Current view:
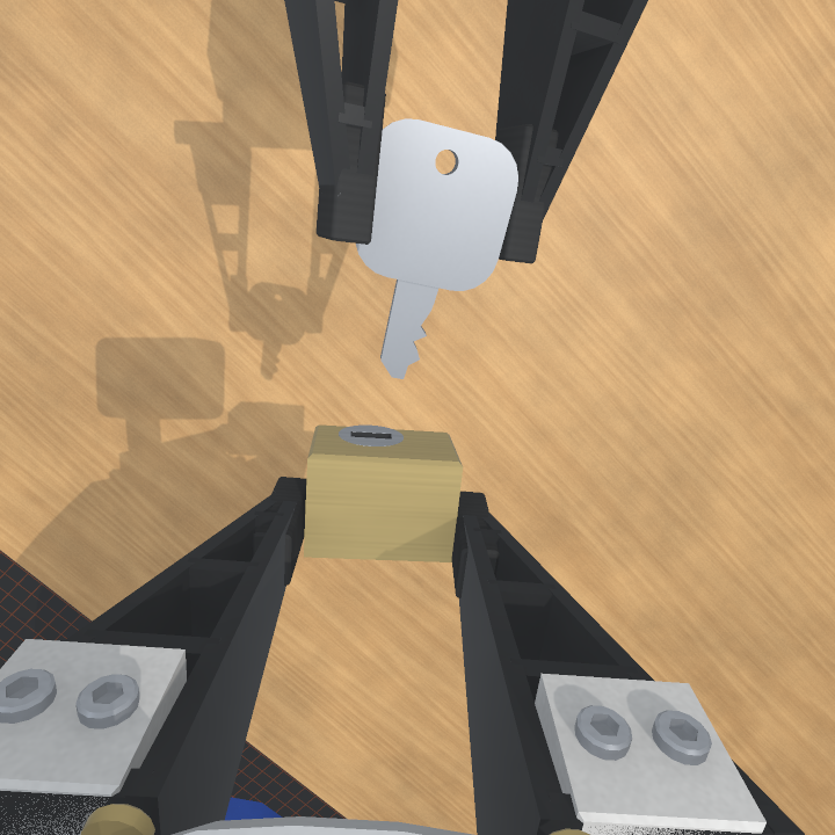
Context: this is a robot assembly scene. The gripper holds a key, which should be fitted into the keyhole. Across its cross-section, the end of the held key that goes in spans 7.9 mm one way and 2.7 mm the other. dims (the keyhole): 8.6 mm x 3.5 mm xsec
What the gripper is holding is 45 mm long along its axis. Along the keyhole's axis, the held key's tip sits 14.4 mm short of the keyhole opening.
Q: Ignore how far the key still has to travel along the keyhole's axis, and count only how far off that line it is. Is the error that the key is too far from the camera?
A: No
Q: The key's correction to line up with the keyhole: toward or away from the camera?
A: Away
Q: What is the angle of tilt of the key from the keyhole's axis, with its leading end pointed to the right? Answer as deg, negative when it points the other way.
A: -7.4
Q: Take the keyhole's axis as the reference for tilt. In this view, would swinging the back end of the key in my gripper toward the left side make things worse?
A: No
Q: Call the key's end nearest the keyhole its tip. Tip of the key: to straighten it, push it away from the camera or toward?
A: Toward
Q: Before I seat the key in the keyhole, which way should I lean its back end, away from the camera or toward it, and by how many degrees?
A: Away from the camera, by 7.0 degrees.
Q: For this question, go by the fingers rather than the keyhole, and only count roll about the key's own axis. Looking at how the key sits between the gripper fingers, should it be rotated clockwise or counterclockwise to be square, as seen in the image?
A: Counterclockwise
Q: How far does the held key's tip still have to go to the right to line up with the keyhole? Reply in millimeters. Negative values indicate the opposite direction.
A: -4.4
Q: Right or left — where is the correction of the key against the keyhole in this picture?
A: Left
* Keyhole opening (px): (371, 435)
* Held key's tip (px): (397, 376)
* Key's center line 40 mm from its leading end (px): (445, 161)
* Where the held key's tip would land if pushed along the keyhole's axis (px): (391, 444)
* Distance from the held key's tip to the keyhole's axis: 6.6 mm
